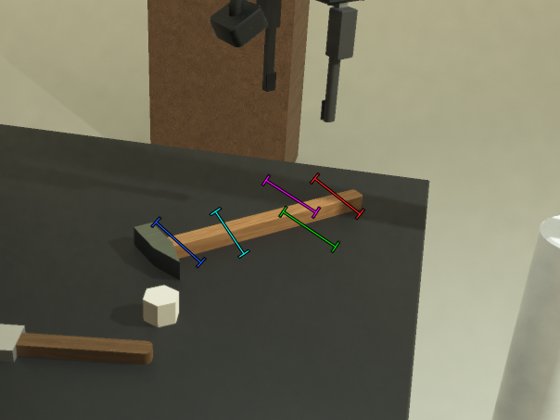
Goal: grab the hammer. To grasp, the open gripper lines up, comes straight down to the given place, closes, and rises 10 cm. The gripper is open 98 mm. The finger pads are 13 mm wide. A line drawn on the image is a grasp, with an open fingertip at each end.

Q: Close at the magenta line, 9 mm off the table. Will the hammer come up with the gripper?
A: No.
